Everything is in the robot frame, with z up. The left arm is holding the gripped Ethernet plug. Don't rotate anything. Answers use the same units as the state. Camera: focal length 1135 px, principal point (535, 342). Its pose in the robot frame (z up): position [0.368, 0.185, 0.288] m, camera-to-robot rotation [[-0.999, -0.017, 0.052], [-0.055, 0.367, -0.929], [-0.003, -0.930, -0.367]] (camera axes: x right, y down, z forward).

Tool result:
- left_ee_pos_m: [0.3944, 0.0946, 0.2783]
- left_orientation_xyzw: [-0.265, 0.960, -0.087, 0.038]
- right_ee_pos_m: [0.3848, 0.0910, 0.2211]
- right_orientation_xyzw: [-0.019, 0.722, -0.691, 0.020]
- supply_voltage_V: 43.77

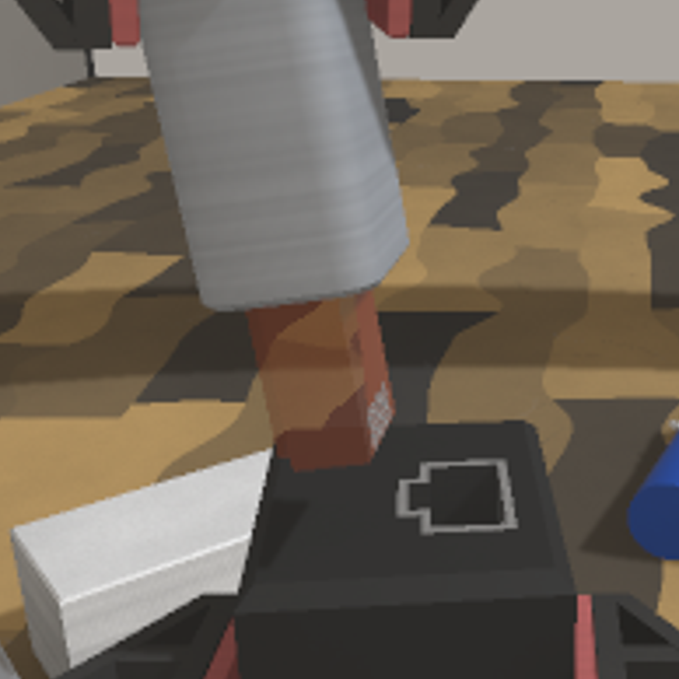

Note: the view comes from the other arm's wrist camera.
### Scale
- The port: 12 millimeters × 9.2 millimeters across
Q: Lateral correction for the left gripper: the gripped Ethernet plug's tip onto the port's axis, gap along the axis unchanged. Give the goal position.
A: [0.3850, 0.0865, 0.2782]

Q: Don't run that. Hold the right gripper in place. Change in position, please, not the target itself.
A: [0.0000, 0.0000, 0.0000]

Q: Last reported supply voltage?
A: 43.77 V
